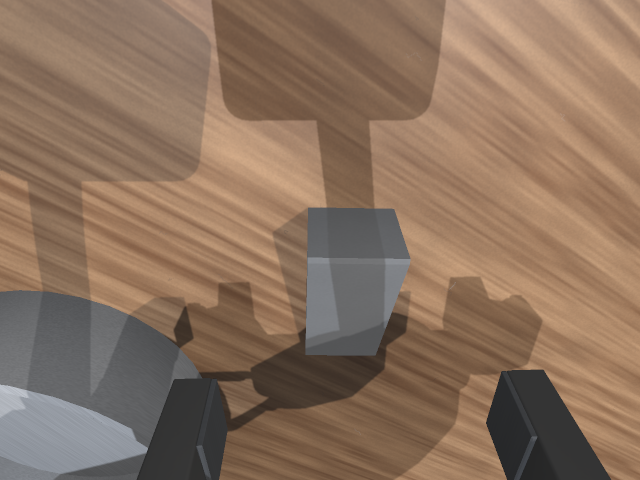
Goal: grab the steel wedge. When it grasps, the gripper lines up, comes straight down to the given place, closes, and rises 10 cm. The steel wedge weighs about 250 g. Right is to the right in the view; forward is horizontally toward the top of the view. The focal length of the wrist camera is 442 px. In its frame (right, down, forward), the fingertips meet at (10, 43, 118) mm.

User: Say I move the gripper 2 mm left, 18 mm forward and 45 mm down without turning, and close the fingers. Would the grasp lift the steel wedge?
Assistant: Yes

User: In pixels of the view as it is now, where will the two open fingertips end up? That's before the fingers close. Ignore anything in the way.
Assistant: (233, 253) and (451, 248)

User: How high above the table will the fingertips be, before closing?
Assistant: 10 mm

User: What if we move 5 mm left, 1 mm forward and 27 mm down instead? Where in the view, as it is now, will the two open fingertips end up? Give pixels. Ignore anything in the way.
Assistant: (221, 329) and (449, 323)

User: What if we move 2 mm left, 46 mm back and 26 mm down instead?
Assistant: (242, 423) and (436, 418)

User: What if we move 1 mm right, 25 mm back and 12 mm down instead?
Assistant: (239, 423) and (465, 417)

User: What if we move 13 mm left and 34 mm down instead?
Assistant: (201, 316) and (418, 310)
